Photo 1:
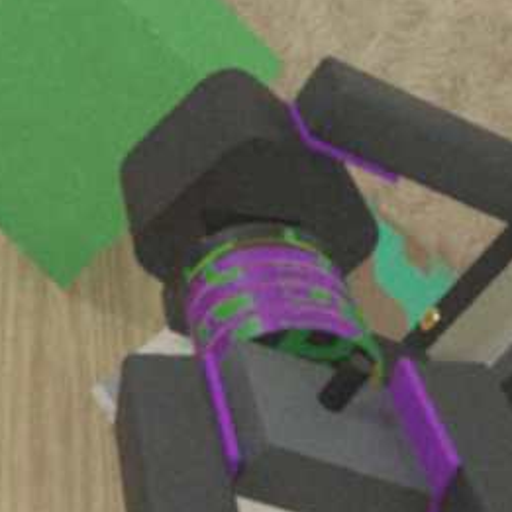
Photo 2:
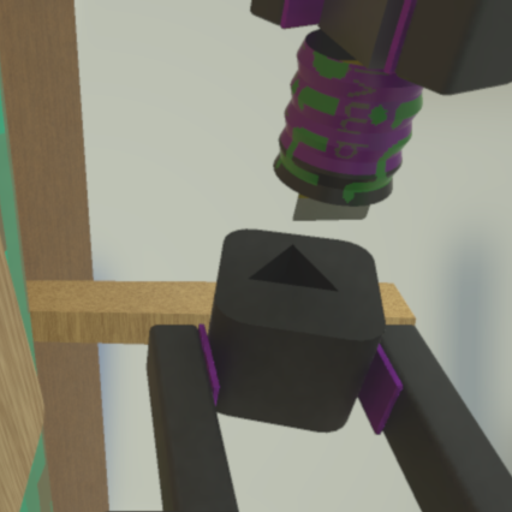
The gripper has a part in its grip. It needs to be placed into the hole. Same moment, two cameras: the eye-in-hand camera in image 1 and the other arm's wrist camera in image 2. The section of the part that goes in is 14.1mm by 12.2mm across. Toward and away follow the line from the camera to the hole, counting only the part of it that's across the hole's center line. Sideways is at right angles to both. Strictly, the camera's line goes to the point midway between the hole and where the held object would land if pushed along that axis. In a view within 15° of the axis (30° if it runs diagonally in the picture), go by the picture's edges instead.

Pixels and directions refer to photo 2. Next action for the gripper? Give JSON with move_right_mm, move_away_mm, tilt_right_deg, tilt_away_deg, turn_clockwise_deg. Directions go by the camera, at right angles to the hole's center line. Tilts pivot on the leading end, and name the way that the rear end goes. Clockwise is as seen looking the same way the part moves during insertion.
{"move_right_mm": -2.1, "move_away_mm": -5.0, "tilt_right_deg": 0, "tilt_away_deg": 0, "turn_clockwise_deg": 17}

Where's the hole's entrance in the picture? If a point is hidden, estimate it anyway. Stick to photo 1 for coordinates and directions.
(241, 240)

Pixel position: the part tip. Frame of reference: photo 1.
(249, 254)

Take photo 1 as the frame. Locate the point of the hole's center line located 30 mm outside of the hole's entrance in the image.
(281, 357)

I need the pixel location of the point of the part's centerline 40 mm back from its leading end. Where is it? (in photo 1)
(313, 439)

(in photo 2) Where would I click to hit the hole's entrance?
(293, 270)

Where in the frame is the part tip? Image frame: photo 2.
(321, 210)

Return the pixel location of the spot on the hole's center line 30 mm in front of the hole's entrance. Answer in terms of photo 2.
(331, 126)

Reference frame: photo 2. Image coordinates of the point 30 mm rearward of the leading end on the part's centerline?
(366, 48)

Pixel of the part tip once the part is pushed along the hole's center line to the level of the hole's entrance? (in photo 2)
(307, 260)

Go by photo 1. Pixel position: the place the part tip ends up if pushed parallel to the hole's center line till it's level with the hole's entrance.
(235, 213)
